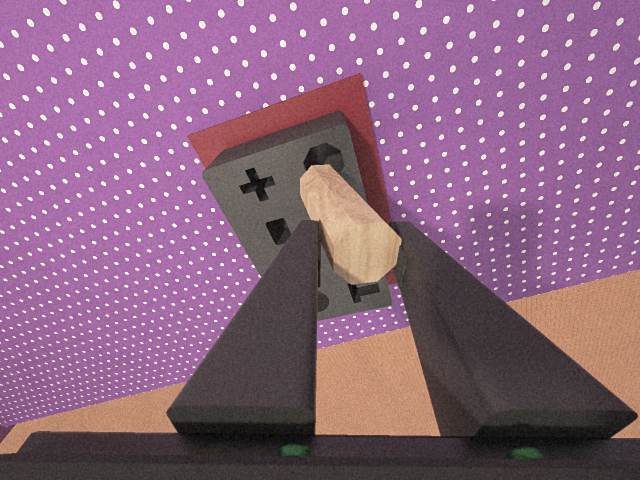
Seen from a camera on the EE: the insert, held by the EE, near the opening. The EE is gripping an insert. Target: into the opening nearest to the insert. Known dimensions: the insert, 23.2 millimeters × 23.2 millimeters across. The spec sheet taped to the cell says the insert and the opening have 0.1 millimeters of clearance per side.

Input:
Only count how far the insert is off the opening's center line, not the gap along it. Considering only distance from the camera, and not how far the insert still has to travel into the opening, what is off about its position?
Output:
It is too far from the camera
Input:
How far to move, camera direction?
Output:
5.0 mm toward the camera.
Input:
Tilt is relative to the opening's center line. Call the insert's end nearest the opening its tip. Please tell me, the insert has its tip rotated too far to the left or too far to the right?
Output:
Too far to the left.
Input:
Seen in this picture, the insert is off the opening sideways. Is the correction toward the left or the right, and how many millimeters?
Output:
Toward the right, 2.3 mm
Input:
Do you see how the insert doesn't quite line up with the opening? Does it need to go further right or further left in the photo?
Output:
It needs to go further right.
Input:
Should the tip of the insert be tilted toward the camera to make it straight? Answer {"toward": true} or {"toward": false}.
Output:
{"toward": true}
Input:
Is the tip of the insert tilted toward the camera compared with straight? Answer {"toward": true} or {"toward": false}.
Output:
{"toward": false}
